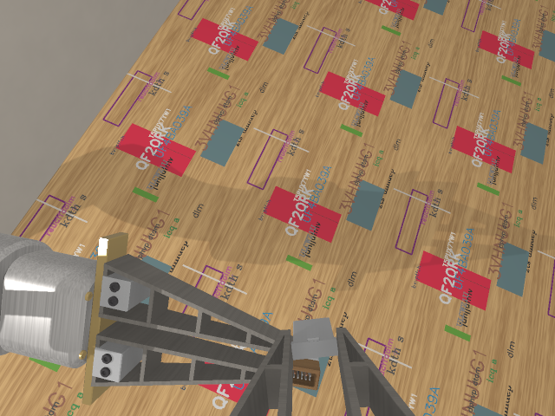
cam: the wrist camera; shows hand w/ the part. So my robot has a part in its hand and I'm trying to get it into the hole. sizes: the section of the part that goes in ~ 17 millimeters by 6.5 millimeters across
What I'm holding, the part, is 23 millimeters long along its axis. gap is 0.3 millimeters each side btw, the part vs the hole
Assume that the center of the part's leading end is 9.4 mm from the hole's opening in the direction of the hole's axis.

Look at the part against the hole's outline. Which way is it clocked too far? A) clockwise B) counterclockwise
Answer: B

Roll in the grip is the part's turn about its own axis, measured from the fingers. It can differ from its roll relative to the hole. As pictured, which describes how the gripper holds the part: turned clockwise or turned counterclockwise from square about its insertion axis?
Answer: It's held turned counterclockwise from square.

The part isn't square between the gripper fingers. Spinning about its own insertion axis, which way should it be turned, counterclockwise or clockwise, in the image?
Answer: clockwise

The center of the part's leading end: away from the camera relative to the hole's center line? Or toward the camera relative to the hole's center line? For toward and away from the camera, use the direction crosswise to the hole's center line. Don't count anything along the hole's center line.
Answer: toward
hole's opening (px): (298, 377)
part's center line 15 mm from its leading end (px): (313, 340)
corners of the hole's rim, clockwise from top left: (281, 367), (316, 374), (314, 387), (279, 381)
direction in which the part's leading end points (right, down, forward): [0.06, -0.09, 0.99]
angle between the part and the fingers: 6°
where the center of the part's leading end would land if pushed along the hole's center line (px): (310, 317)
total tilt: 0°
